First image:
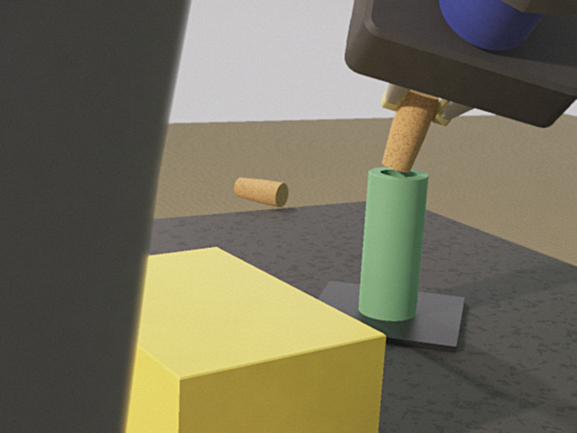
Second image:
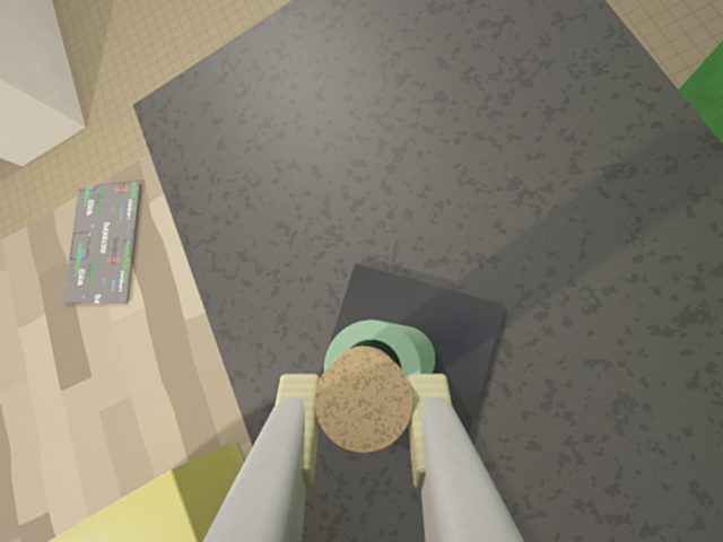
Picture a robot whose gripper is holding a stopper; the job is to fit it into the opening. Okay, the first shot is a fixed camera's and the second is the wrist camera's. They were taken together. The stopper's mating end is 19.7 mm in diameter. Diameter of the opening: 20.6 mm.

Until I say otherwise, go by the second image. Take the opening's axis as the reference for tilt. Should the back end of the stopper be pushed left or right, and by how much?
Left, 14°

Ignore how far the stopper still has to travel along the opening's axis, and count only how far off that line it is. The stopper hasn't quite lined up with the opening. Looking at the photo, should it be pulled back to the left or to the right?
It should be pulled back to the right.

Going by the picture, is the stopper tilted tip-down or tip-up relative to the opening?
tip-up
